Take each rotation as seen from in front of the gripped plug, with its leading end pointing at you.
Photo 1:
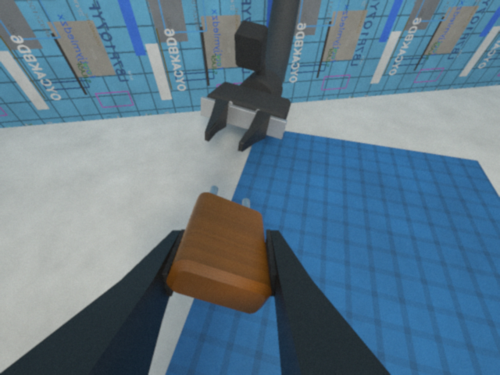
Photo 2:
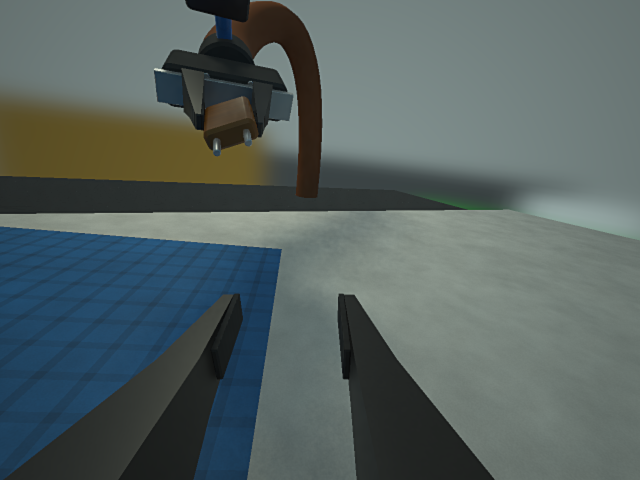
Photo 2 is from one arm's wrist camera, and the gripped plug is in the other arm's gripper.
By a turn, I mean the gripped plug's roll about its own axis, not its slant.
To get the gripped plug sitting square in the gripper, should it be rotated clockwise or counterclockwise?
clockwise
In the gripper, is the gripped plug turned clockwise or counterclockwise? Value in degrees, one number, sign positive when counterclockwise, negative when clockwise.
25.2
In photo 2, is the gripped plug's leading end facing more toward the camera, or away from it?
toward
